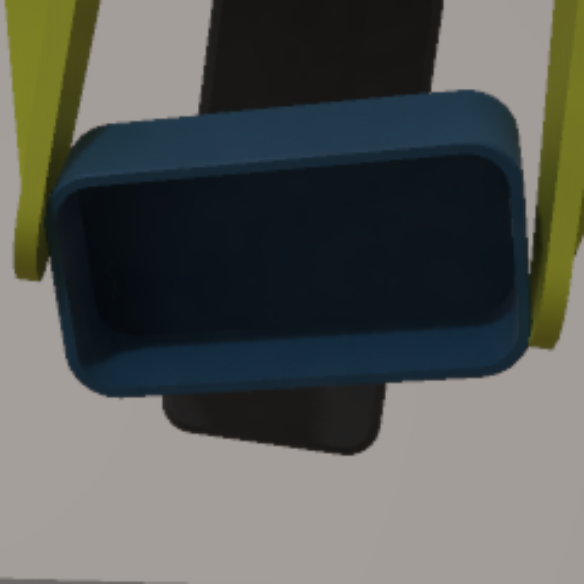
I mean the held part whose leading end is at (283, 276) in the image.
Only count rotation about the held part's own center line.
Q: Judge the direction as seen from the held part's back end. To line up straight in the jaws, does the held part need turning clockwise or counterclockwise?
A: Counterclockwise

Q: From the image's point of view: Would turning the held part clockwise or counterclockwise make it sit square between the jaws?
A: Clockwise

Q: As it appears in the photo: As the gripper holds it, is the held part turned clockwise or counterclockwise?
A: Counterclockwise
